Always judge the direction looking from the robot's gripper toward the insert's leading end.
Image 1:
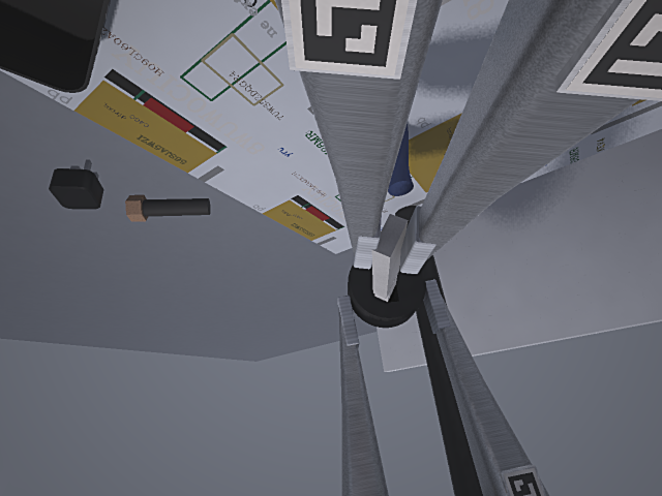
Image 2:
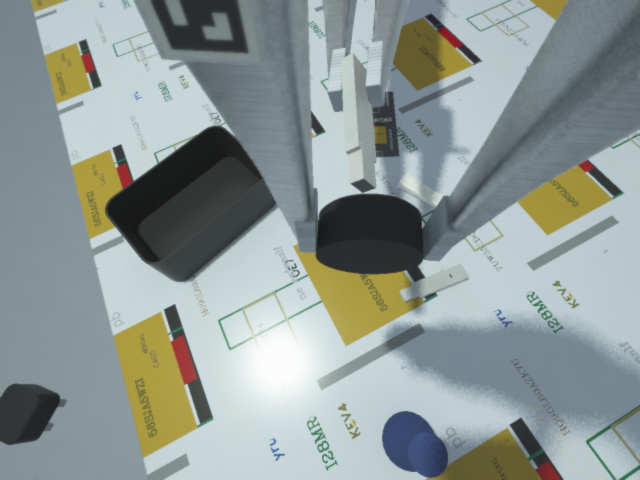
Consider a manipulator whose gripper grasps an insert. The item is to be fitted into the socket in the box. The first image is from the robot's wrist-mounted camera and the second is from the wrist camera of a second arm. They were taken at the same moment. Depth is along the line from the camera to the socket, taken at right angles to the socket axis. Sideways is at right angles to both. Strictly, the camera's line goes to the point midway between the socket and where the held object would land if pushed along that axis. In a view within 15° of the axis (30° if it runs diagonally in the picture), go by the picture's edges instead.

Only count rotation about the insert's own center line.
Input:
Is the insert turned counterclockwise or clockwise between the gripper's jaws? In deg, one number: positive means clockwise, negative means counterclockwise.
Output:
20
